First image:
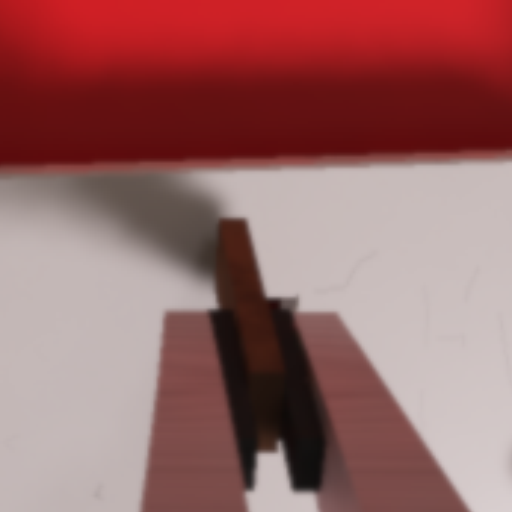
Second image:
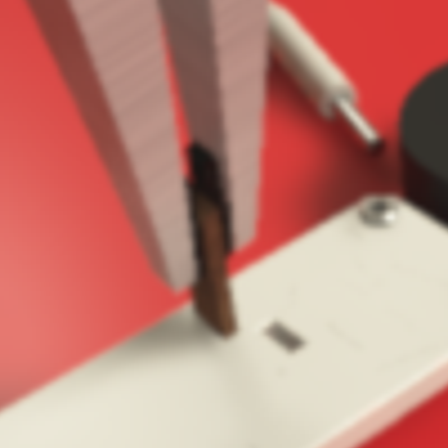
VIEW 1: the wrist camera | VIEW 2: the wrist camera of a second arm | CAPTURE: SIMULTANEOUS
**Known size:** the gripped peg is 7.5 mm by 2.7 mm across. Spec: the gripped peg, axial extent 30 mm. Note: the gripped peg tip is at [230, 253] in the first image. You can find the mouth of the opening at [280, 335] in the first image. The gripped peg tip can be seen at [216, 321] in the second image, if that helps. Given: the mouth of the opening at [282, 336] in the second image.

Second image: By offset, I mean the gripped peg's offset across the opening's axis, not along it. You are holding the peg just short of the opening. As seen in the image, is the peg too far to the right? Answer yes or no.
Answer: No
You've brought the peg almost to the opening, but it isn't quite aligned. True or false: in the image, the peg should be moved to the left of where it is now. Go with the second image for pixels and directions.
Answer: False
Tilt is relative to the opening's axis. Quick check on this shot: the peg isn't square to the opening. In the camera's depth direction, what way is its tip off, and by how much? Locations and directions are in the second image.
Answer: Away from the camera, 15°
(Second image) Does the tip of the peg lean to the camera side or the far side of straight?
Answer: It leans to the far side, by 15°.
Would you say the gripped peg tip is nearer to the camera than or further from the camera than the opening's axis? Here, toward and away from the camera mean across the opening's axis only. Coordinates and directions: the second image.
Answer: Further
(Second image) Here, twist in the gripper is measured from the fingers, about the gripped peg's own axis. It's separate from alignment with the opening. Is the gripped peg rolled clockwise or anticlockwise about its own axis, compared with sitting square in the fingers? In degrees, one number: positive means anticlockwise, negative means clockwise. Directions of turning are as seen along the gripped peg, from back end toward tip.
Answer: 0
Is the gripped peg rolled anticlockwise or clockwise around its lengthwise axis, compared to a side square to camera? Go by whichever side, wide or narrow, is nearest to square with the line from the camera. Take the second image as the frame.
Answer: Anticlockwise
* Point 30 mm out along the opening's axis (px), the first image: [384, 433]
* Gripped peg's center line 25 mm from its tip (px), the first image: [258, 383]
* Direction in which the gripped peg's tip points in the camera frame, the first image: [0.03, -0.51, 0.86]
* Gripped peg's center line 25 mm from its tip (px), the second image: [196, 219]
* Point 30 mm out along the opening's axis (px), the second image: [257, 172]
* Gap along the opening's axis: 1.1 mm
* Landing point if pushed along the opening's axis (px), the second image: [217, 327]
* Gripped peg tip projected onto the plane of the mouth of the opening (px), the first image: [227, 251]
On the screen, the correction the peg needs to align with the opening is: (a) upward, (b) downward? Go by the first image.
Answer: (b) downward
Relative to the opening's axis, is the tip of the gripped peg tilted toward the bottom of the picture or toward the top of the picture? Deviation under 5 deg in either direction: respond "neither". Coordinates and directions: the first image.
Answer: Up
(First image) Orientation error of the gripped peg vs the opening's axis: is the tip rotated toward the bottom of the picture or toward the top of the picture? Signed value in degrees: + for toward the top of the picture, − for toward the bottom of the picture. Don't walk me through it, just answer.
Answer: 13
